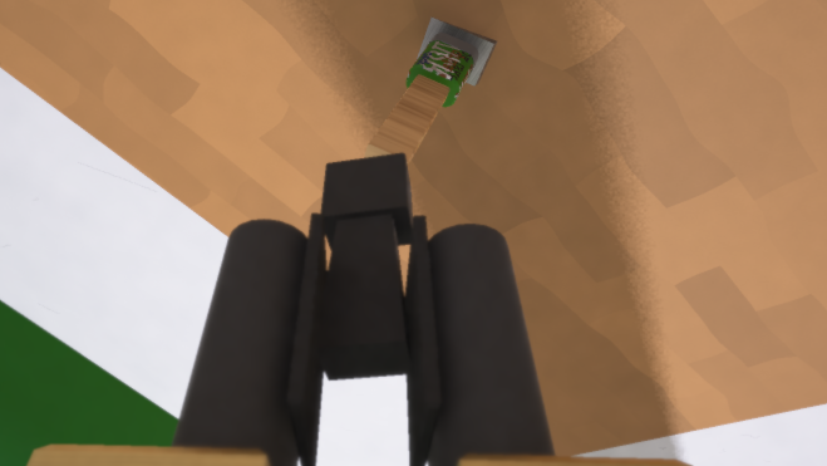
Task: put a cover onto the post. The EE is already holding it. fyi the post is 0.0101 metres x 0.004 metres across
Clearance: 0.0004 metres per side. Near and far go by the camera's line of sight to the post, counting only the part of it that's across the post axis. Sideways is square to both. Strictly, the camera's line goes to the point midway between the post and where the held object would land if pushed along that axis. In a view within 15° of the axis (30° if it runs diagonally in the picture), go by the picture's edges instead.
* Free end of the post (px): (385, 159)
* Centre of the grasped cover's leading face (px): (369, 176)
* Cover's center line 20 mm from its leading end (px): (367, 248)
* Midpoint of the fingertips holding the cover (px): (367, 263)
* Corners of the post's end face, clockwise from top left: (368, 143), (408, 161), (403, 174), (363, 156)
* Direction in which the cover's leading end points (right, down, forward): [0.02, -0.73, 0.68]
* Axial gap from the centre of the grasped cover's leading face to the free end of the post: 14.5 mm
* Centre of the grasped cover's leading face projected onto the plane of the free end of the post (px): (391, 141)
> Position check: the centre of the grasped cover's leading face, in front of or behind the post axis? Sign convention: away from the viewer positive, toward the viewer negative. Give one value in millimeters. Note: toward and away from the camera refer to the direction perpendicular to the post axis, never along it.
-4.9
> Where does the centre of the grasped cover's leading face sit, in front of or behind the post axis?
In front
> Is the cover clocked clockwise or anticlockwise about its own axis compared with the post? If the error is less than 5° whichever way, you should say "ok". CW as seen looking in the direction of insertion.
Anticlockwise
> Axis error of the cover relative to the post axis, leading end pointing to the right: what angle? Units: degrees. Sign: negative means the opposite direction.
-19.8
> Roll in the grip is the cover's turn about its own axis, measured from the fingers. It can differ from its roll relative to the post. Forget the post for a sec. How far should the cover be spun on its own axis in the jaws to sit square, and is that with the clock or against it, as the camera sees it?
11.4 degrees with the clock
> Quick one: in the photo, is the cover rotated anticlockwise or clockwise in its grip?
It's rotated anticlockwise in its grip.
